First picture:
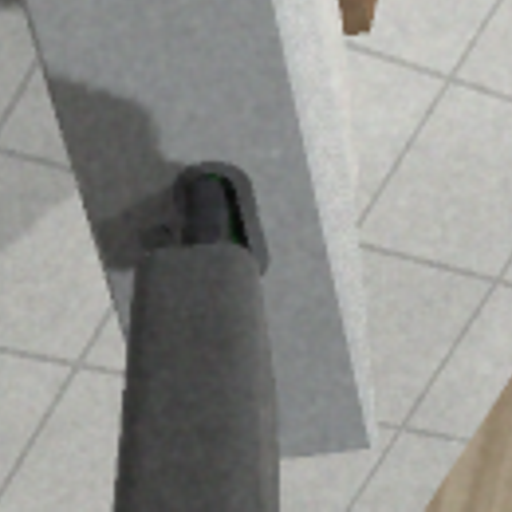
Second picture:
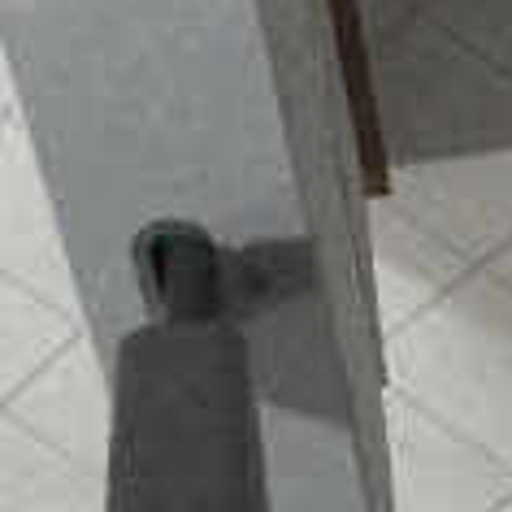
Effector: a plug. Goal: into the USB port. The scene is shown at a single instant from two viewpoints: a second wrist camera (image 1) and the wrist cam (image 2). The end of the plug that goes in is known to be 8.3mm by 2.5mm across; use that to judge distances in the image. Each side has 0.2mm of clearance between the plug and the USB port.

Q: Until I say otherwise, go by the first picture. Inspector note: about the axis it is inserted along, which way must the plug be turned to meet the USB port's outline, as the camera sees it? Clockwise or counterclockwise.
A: counterclockwise

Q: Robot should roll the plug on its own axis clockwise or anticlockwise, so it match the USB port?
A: anticlockwise

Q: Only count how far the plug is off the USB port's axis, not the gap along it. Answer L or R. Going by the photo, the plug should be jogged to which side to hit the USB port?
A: R

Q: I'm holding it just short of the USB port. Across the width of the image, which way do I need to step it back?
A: To the right.
